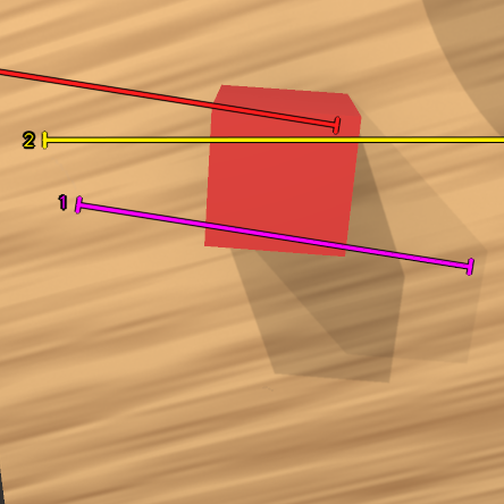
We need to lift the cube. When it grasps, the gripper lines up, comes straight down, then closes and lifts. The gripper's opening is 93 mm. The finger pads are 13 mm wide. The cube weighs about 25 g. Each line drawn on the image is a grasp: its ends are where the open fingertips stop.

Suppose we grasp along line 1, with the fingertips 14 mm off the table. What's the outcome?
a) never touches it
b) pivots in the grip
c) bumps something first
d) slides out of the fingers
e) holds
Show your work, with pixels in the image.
Open fingertips: [78, 204] and [470, 266]
Way in: clear.
The fingers overlap it by 16 mm from their tips.
Width at the pads: 29 mm
Once gripped, the pads press on it head-on.
Weight: about 25 g
Center of mass: [279, 165], 14 mm horizontally from the middle of where it's gripped
The pads can hold that.
Answer: e
